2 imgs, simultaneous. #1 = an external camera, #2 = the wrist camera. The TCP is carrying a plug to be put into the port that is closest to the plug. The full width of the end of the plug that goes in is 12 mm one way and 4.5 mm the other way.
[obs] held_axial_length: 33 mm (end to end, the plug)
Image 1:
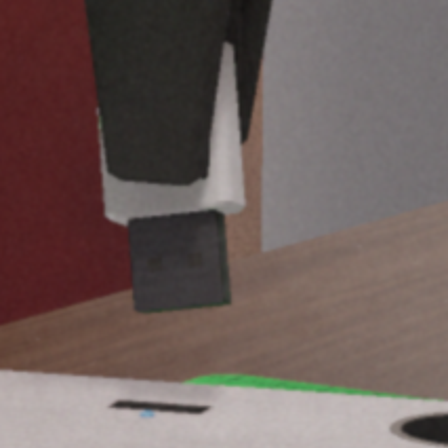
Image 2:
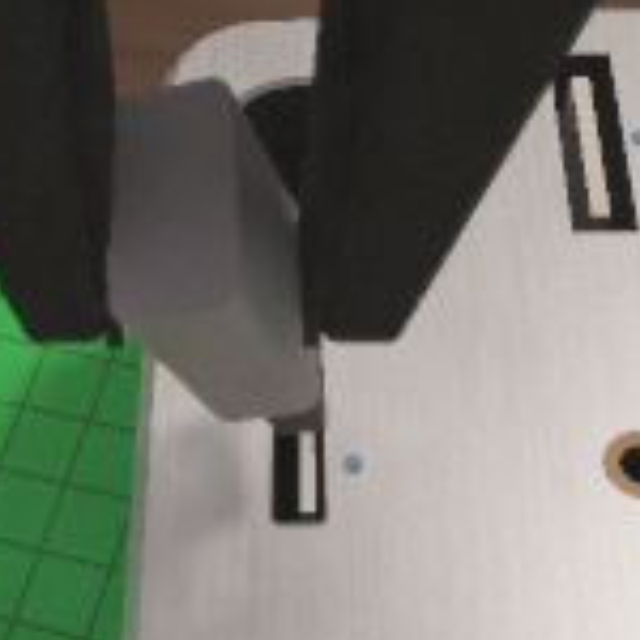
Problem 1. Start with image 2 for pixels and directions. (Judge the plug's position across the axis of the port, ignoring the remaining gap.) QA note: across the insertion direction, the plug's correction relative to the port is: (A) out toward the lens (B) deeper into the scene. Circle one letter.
A
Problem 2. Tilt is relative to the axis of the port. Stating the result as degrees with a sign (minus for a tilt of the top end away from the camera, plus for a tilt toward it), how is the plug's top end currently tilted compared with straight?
+9°
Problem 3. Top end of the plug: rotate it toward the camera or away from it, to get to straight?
Away
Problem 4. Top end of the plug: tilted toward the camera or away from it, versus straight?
Toward
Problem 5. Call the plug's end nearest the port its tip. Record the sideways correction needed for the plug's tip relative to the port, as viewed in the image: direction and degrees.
Left, 14°
